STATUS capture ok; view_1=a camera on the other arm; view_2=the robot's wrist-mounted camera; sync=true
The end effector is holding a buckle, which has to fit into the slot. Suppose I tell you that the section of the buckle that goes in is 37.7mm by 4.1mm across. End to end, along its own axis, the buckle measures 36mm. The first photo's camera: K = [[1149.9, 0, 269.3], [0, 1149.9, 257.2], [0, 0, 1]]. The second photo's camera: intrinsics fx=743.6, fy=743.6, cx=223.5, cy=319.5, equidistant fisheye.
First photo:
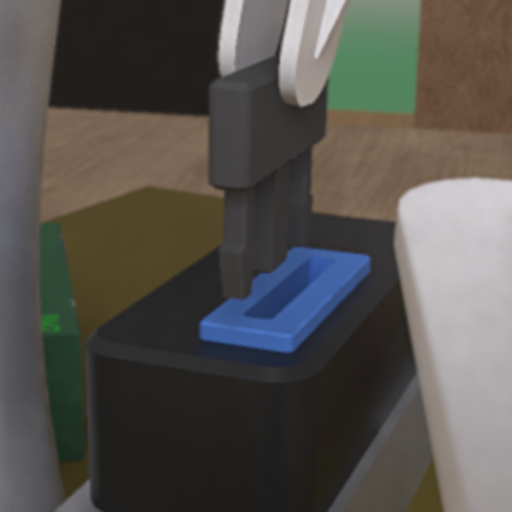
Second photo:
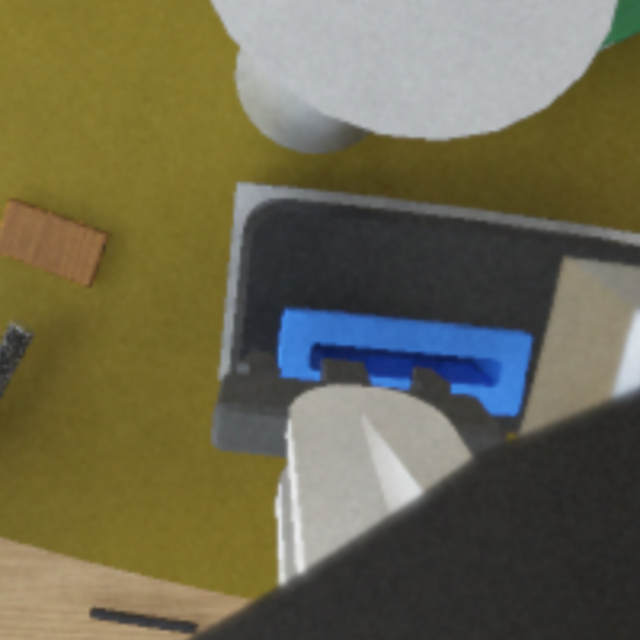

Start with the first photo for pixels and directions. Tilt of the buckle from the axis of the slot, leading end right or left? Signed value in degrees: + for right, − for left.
-1

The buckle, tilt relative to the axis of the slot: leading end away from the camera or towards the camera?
Away

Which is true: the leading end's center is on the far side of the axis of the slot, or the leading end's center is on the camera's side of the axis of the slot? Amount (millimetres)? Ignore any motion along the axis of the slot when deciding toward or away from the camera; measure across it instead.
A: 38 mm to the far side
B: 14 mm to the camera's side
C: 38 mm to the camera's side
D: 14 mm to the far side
B

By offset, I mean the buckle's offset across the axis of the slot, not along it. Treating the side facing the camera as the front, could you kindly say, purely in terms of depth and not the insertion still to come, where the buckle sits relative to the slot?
In front of it

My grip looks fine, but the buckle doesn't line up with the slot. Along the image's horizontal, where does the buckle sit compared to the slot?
To the left of it.

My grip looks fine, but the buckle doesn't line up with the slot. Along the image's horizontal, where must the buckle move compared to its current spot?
To the right of it.
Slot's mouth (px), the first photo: (292, 285)
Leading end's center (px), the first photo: (268, 266)
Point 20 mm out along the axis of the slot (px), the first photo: (295, 182)
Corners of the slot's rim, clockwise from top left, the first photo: (240, 315), (310, 256), (337, 259), (271, 320)
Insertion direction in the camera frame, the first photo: [-0.02, 0.96, 0.29]
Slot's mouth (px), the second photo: (407, 365)
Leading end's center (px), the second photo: (341, 370)
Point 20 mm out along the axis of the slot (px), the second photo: (431, 395)
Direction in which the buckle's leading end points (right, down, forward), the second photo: [0.07, -0.21, 0.98]
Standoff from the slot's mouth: 8 mm
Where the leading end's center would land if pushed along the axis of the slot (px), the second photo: (336, 359)
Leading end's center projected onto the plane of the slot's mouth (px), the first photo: (267, 308)
